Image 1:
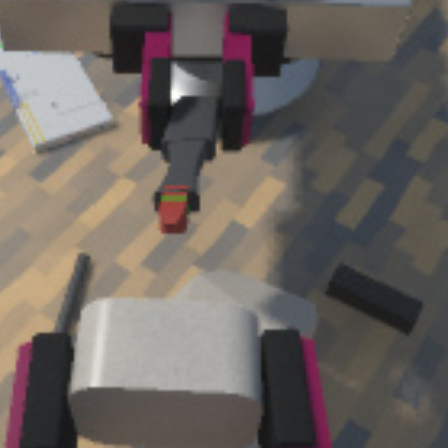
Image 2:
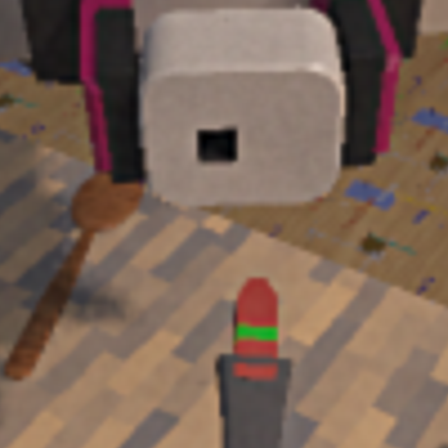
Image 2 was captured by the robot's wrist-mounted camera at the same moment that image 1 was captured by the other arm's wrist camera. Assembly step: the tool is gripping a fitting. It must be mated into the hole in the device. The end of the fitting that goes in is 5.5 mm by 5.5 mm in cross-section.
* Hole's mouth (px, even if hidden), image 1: [191, 336]
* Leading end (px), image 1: [170, 229]
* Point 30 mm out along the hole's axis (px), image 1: [196, 205]
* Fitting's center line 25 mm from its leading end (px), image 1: [182, 177]
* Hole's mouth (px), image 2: [217, 146]
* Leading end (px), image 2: [256, 281]
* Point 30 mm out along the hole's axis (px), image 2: [219, 280]
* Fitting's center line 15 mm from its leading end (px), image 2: [253, 384]
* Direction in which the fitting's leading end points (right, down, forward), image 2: [0.04, -0.97, 0.25]
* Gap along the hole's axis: 26.4 mm
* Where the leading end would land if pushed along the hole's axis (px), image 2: [250, 165]
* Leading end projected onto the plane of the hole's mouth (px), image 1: [162, 344]

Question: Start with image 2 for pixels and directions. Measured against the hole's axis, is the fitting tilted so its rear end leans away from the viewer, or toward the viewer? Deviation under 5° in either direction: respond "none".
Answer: Away

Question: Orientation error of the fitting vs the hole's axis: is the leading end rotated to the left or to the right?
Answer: Right

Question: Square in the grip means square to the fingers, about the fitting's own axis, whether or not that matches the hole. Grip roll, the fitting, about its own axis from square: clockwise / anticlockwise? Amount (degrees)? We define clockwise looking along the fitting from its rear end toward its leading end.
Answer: Unclear from this view: probably between 33° clockwise and 1° anticlockwise. A closer look or another angle would help.

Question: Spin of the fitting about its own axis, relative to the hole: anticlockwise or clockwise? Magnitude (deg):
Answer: Unclear from this view: probably between 20° clockwise and 14° anticlockwise. I'd look again from closer, or from another side.

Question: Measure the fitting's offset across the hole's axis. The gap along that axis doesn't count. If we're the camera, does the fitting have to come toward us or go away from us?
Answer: toward us

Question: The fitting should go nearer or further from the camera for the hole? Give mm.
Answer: Nearer, 3.6 mm.

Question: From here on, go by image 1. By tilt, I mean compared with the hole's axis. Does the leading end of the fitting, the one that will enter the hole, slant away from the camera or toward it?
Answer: toward
